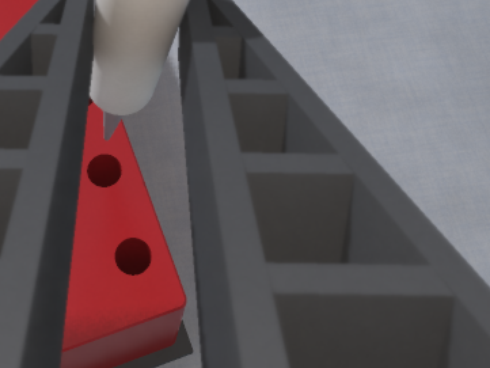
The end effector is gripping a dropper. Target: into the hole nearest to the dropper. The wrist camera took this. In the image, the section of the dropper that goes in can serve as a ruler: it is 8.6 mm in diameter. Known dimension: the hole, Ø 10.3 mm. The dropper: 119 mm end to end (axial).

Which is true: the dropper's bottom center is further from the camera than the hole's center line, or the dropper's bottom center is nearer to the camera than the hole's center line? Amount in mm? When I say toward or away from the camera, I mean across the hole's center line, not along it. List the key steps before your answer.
Bottom at (107, 137), hole at (104, 170)
Gap along the axis ≈ 12.9 mm
Pushed straight in, it lands at (108, 154)
Its miss has a component of 15.2 px further from the camera
Scale that way ≈ 3.21 px/mm
Offset = 15.2 / 3.21 = 4.7 mm
Answer: further, 4.7 mm
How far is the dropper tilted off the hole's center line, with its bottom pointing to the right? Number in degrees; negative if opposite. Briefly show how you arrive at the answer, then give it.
Bottom at (107, 137)
50 mm back along its center line: (120, 83)
If it were straight, that would be at (101, 50)
The difference has a component of 16.2 px to the right
At about 4.4 px/mm, that's 16.2 / 4.4 = 3.7 mm
Its top leans asin(3.7 / 50) = 4° that way, so its bottom points to the left
Answer: -4
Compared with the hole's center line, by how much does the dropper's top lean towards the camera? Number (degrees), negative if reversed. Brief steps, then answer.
Bottom at (107, 137)
50 mm back along its center line: (120, 83)
If it were straight, that would be at (101, 50)
The difference has a component of 32.4 px nearer to the camera
At about 3.88 px/mm, that's 32.4 / 3.88 = 8.4 mm
Its top leans asin(8.4 / 50) = 10° that way, so its bottom points further from the camera
Answer: 10
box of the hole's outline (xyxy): [87, 154, 121, 187]
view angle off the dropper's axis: 14°
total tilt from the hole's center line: 11°
